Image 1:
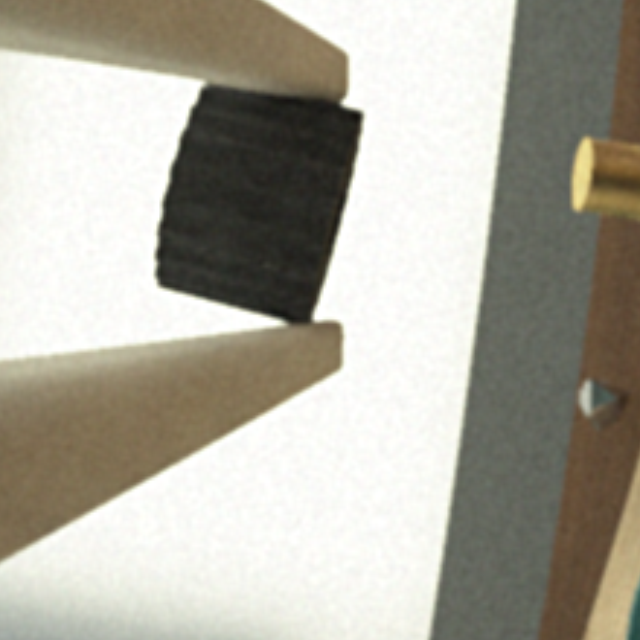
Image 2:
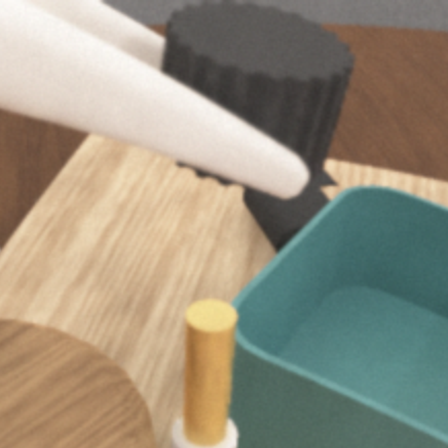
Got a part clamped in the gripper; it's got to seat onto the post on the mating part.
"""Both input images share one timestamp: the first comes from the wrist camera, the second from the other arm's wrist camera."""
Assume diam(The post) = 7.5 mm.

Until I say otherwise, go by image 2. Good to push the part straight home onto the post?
No. Swing the part's back end 8° left and 6° farther from the camera, pivoting on its leading end. Shift the part 3 mm left and 9 mm closer to the camera. Then slide it straight on.

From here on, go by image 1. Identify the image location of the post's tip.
[582, 174]

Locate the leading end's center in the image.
[337, 220]

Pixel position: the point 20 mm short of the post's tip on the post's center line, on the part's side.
[392, 146]

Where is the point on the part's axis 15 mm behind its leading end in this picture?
[200, 184]

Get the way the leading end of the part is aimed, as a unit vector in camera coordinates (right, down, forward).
[0.96, 0.25, -0.09]

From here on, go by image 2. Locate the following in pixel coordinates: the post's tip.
[211, 315]

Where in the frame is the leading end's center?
[240, 141]

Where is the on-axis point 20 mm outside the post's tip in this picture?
[216, 198]

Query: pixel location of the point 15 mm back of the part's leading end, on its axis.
[260, 46]

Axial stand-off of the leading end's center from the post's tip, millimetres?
24 mm

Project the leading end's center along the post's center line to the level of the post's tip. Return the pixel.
[231, 281]

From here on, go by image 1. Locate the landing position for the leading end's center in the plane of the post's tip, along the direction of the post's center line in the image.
[562, 250]

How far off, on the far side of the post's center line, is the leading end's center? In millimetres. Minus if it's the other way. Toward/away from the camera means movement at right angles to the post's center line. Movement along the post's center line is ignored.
4

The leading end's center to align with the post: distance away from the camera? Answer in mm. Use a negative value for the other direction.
-4

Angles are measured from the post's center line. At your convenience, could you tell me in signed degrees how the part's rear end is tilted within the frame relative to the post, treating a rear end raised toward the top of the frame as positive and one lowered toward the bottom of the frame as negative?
+7°

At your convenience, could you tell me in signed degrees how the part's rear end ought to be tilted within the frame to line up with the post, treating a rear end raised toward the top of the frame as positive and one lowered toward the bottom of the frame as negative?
-7°

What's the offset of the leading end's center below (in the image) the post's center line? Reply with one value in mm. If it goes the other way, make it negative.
8
